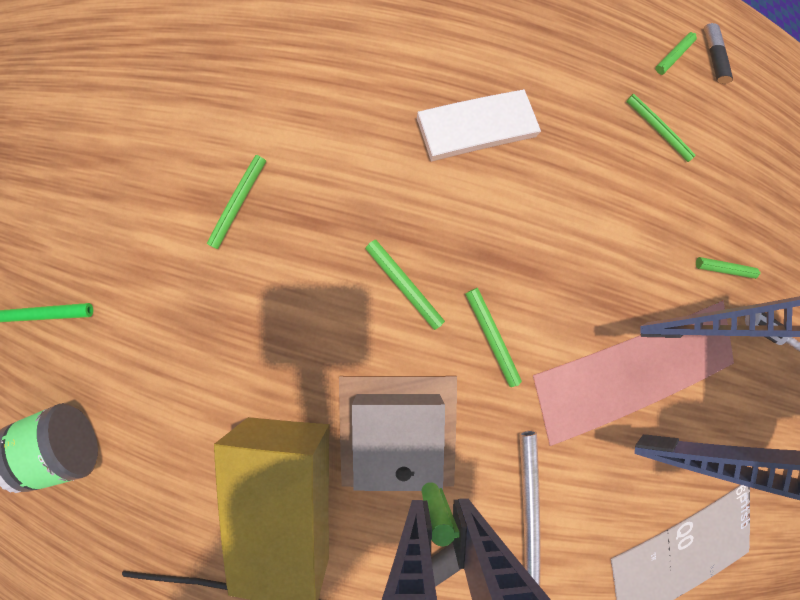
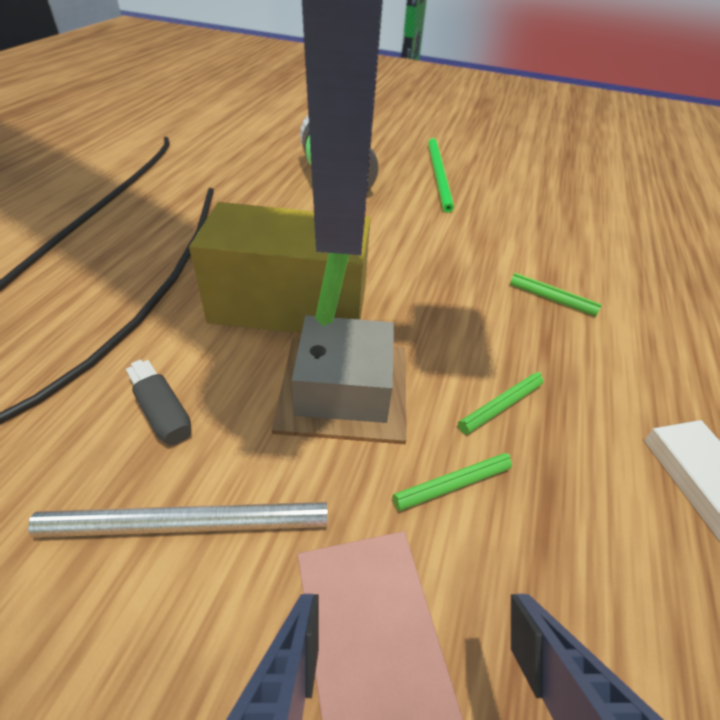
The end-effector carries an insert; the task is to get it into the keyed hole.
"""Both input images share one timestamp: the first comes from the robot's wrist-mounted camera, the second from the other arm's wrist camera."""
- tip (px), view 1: (430, 490)
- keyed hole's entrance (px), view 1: (403, 474)
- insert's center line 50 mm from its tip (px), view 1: (440, 526)
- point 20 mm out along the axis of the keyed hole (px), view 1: (404, 489)
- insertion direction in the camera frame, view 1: [0.00, 0.00, 1.00]
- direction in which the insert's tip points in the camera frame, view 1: [0.01, 0.17, 0.99]
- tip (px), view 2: (324, 318)
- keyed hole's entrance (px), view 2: (318, 350)
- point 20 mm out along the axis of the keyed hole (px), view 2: (317, 320)
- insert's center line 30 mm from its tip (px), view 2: (337, 261)
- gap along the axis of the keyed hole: 31 mm
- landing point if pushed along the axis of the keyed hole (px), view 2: (324, 368)
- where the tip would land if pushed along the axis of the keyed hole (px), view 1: (425, 465)

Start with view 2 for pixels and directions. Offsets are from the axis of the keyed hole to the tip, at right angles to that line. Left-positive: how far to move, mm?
3 mm

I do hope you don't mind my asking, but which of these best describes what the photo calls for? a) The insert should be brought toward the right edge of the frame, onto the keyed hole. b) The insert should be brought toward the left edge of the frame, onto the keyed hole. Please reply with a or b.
b

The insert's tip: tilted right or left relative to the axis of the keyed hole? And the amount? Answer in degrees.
left, 10 degrees

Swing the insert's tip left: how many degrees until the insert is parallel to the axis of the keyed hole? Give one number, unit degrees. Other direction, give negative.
-10

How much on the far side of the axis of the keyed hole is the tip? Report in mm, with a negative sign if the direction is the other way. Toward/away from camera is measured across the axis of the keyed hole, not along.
-12

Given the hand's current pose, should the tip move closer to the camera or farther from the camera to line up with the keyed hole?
farther

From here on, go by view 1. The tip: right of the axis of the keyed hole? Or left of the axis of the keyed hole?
right

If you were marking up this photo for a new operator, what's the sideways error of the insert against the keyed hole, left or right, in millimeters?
Right, 12 mm

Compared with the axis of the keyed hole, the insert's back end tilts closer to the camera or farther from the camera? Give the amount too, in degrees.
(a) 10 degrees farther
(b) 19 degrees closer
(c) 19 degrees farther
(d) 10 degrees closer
d

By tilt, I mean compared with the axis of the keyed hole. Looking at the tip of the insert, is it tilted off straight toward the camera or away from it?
Away
